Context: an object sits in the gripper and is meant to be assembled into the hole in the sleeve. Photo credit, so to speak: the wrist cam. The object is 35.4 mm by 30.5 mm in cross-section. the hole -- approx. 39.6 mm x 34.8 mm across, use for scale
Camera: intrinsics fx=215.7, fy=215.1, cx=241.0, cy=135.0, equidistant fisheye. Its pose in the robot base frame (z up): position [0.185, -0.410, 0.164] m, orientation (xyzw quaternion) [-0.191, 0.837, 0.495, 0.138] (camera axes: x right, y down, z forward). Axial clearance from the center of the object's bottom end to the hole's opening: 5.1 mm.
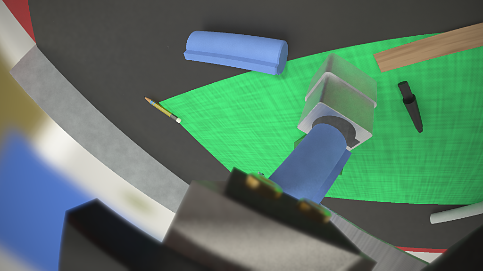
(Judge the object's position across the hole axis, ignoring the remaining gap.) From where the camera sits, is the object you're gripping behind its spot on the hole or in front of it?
Behind
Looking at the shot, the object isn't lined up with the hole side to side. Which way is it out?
Left
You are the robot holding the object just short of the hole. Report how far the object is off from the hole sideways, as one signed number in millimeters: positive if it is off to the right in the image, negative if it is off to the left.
-2 mm
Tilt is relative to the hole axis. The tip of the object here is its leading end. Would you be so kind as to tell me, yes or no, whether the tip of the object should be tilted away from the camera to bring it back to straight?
No
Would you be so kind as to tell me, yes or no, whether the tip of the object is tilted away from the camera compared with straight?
Yes
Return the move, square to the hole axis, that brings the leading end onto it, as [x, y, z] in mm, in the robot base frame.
[-0.2, -4.3, 0.0]
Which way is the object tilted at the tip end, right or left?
Right
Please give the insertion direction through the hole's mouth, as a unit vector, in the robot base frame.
[0.00, 0.00, -1.00]
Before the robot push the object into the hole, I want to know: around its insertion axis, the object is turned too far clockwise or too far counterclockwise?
Too far counterclockwise
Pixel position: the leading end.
[329, 139]
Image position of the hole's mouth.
[333, 131]
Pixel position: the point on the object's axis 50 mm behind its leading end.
[292, 187]
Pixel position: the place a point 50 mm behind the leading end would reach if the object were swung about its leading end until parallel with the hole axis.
[311, 200]
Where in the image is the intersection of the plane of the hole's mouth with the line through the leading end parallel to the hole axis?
[330, 133]
